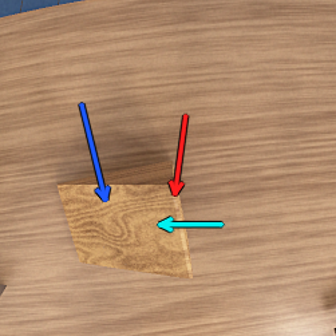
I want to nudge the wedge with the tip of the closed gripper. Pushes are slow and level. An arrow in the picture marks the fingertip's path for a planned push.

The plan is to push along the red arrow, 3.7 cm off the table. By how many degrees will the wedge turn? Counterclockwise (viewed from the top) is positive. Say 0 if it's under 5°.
-14
